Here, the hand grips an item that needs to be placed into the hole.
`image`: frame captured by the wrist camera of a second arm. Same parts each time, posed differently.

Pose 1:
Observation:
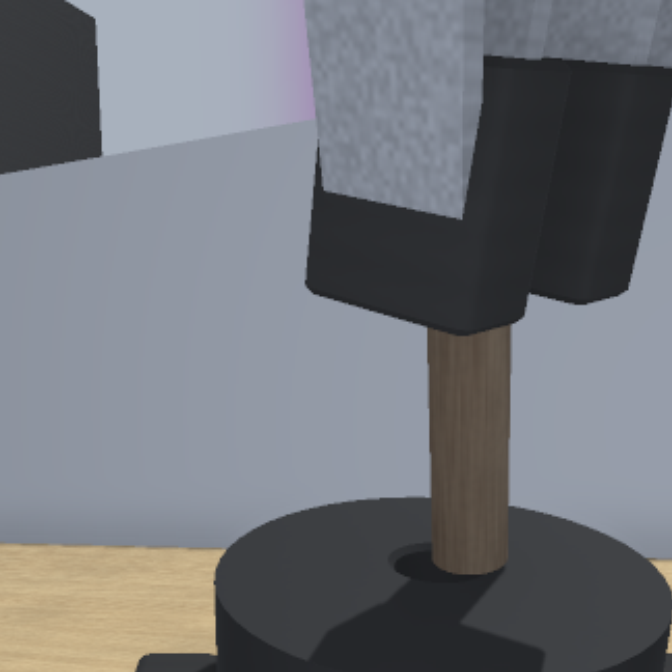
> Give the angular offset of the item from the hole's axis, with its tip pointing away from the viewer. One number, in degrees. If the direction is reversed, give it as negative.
5.2
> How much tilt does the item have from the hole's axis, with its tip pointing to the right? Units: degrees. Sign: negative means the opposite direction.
4.0
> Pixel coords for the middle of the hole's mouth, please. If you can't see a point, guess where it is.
[438, 561]
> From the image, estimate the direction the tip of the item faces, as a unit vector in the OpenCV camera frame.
[0.10, 0.88, 0.46]
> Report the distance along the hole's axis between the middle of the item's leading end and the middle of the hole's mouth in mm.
0.5 mm

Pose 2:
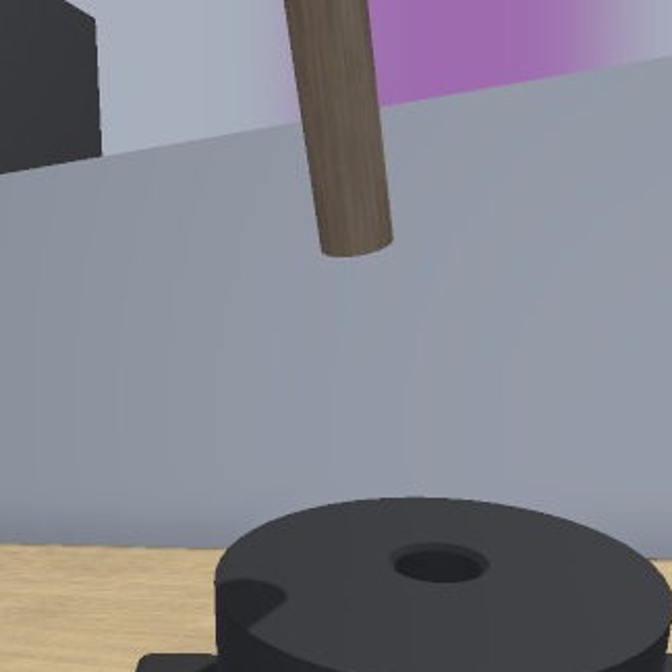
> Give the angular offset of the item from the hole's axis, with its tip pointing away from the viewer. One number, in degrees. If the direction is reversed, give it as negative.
11.6
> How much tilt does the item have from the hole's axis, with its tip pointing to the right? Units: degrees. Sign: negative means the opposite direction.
8.2
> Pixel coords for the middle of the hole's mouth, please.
[438, 561]
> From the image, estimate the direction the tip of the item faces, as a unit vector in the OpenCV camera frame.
[0.18, 0.82, 0.55]
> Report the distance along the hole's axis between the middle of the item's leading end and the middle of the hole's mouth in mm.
23.9 mm

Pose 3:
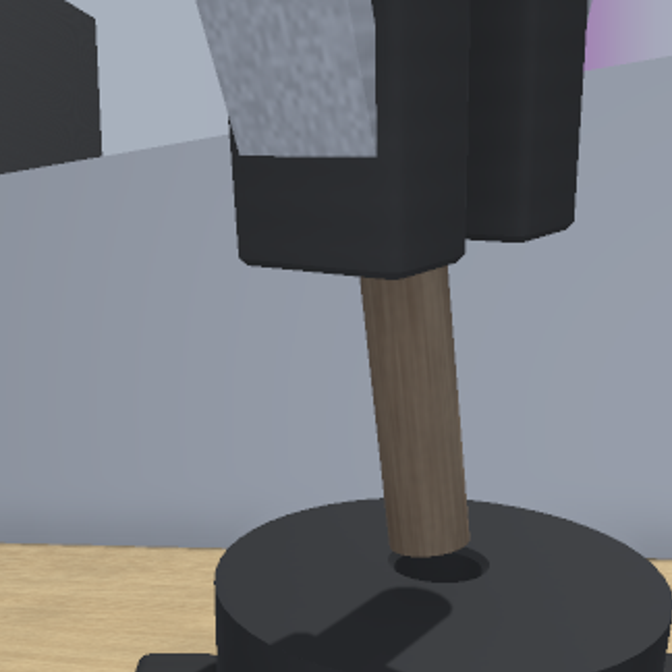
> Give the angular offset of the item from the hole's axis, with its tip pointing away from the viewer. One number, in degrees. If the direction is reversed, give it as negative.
-0.8
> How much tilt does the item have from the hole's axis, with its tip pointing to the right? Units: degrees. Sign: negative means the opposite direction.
8.1
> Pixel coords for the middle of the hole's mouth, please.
[438, 561]
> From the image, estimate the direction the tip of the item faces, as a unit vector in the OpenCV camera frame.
[0.15, 0.92, 0.36]
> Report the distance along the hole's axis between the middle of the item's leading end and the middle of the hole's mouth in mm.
3.9 mm

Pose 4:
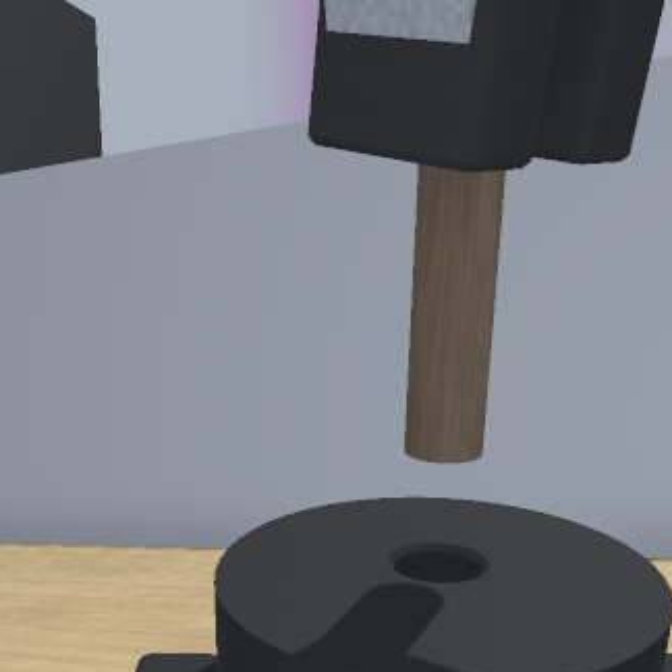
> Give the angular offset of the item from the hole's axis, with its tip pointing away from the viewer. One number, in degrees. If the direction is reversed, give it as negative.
0.0
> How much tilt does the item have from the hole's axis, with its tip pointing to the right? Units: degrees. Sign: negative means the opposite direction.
-0.3
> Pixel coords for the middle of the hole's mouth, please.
[438, 561]
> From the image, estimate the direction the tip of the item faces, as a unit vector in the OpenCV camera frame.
[0.01, 0.92, 0.40]
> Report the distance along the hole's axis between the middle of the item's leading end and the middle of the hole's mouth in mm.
9.5 mm

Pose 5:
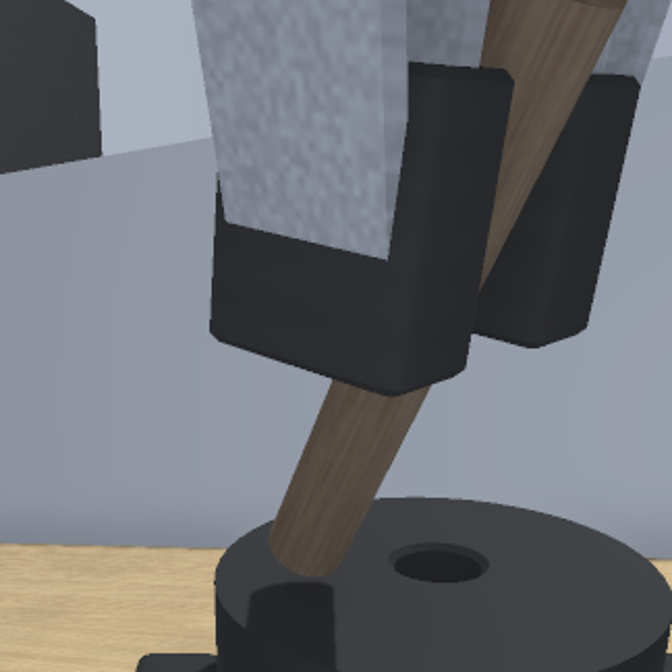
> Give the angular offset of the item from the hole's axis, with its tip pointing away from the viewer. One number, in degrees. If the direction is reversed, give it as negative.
24.4
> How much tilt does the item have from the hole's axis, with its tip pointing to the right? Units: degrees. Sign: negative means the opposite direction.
-18.5
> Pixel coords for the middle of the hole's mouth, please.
[438, 561]
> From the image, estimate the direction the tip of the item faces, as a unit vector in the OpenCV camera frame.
[-0.26, 0.63, 0.73]
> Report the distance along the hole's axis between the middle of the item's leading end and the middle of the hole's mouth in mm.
3.0 mm

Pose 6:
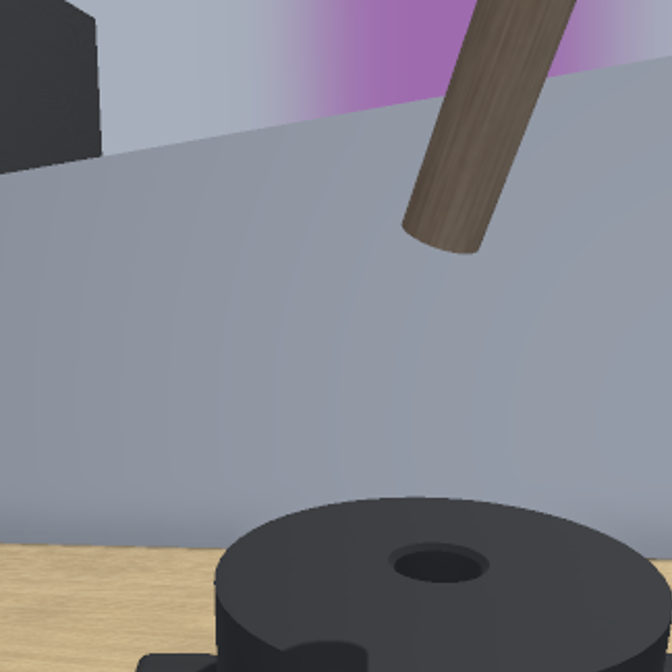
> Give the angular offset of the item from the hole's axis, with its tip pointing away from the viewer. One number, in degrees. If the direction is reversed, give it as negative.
11.6
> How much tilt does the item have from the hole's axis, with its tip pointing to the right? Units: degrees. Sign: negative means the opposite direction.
-17.1
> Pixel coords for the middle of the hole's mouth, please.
[438, 561]
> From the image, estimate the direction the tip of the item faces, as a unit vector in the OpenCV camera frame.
[-0.25, 0.77, 0.59]
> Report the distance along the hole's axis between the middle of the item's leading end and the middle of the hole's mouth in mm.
25.4 mm

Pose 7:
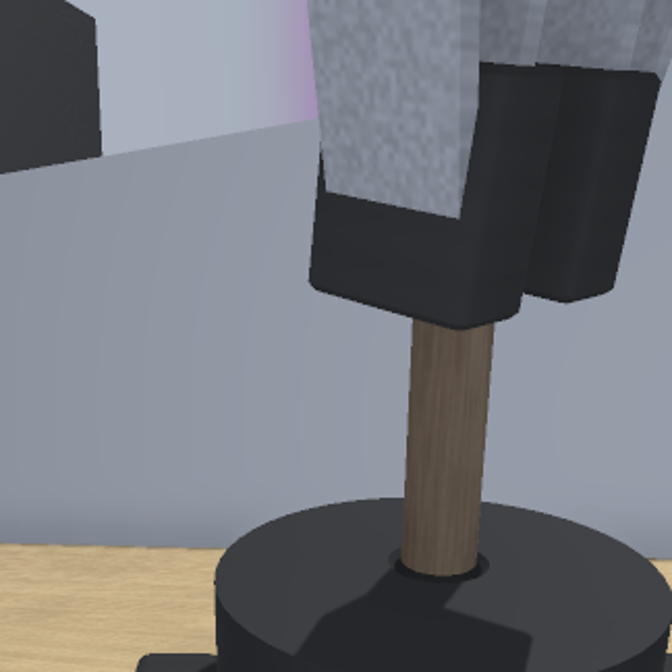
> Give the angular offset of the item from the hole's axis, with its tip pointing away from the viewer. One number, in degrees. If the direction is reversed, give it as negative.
0.0
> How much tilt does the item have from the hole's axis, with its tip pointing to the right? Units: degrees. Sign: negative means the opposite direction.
0.0
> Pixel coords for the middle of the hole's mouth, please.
[438, 561]
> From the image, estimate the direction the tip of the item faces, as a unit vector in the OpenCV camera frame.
[0.01, 0.92, 0.40]
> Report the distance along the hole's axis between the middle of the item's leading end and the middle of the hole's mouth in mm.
0.2 mm

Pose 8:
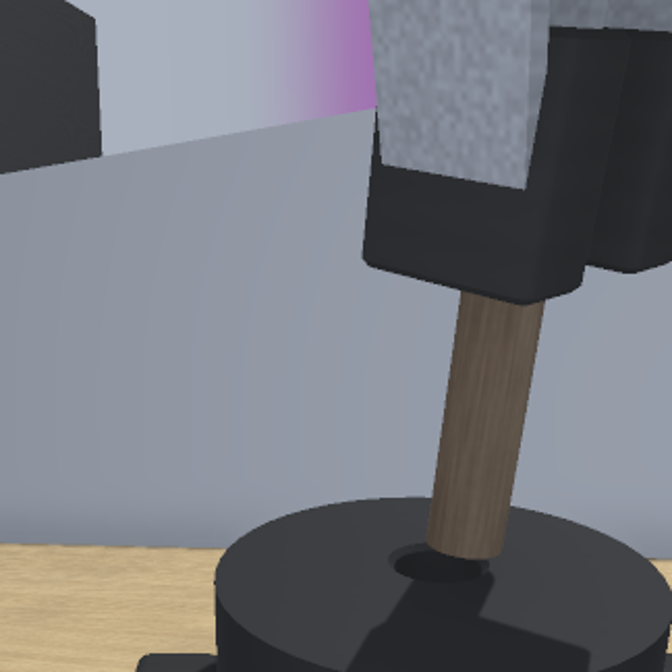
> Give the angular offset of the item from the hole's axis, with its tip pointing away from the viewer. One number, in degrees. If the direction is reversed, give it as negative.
-1.4
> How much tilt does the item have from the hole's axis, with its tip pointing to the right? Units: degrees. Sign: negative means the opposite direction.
-4.4
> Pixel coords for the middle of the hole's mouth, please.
[438, 561]
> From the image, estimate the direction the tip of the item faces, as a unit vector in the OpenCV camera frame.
[-0.07, 0.92, 0.39]
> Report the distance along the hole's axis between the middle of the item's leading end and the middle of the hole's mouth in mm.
2.2 mm
